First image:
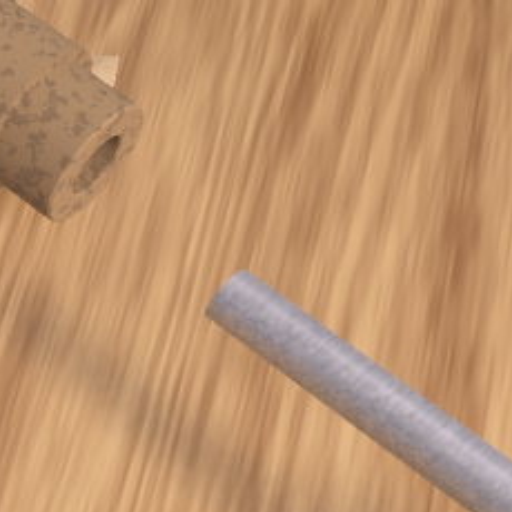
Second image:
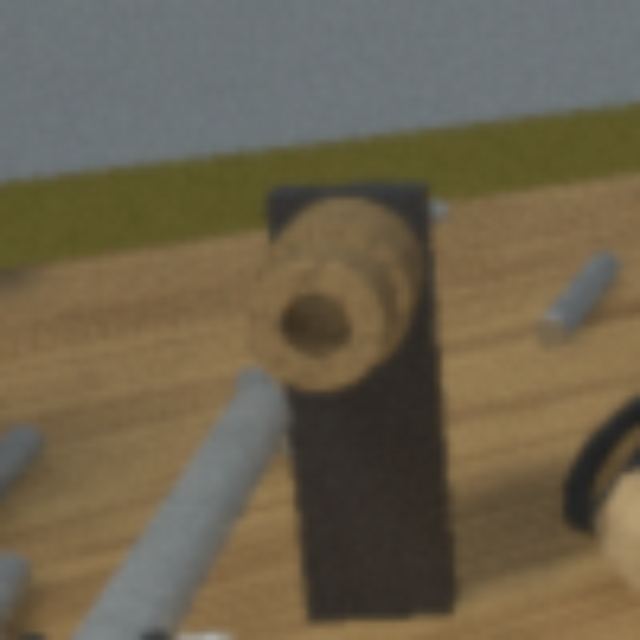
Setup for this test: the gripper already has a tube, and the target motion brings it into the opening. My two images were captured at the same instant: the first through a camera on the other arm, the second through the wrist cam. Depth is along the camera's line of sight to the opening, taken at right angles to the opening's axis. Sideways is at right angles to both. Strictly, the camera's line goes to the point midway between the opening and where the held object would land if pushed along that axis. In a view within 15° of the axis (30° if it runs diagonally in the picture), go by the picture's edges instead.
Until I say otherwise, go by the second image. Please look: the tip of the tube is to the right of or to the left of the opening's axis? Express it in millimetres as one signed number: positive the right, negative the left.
-0.2
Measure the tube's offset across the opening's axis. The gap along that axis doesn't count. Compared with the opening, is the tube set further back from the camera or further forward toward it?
Further back
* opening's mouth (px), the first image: [97, 166]
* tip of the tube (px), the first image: [225, 292]
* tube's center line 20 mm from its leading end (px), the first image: [343, 378]
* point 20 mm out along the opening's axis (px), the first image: [206, 244]
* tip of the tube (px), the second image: [258, 417]
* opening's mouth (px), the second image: [315, 327]
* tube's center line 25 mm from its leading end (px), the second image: [207, 502]
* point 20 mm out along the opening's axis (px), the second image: [285, 377]
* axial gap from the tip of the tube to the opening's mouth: 26.3 mm
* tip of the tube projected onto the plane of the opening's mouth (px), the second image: [301, 347]
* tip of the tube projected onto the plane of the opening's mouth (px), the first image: [81, 188]
